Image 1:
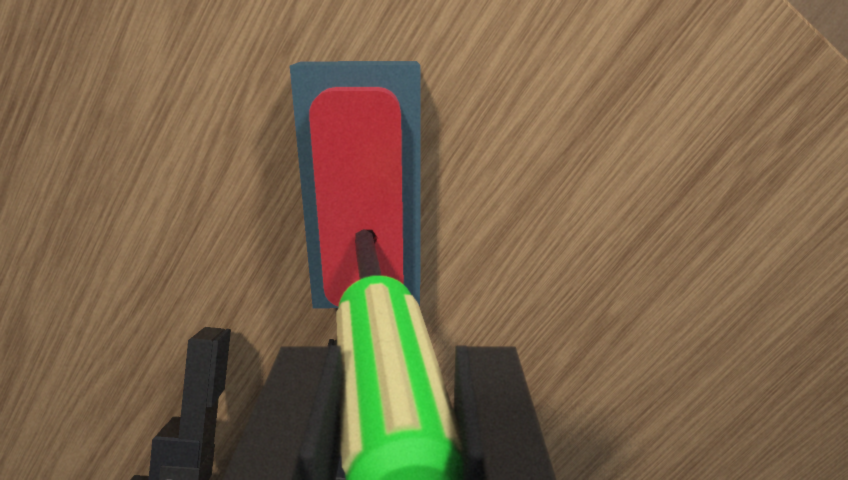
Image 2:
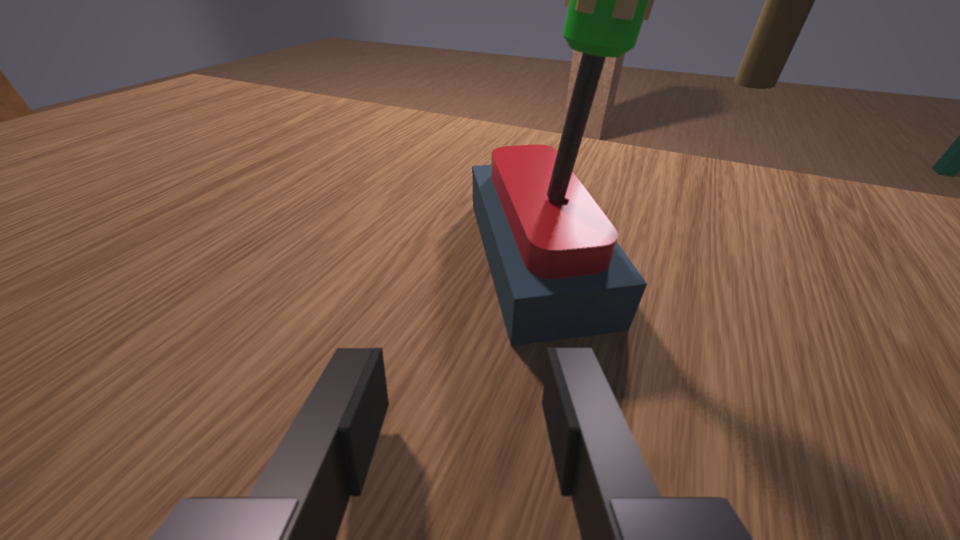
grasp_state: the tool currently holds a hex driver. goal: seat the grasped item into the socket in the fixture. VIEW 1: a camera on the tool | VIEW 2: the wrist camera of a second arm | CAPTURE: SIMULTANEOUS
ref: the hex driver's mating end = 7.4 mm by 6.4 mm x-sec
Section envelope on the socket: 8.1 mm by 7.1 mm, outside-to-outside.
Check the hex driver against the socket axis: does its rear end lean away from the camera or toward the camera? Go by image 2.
away

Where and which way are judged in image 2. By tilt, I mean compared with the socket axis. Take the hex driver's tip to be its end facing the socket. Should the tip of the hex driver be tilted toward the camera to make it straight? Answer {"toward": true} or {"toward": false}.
{"toward": false}

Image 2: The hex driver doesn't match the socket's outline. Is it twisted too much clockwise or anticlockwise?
anticlockwise

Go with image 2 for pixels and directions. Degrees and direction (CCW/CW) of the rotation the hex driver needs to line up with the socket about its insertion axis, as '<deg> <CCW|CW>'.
24.0 CW
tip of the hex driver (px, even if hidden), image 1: [363, 237]
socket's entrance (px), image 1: [367, 238]
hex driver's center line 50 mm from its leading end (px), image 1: [374, 300]
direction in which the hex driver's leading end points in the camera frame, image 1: [-0.17, -0.39, 0.90]
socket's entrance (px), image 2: [559, 200]
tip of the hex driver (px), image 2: [555, 198]
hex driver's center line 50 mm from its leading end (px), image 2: [593, 58]
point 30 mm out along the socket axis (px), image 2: [570, 125]
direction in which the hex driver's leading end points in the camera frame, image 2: [-0.11, 0.76, 0.64]
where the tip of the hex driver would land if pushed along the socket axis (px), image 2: [554, 199]
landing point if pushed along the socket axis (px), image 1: [363, 236]
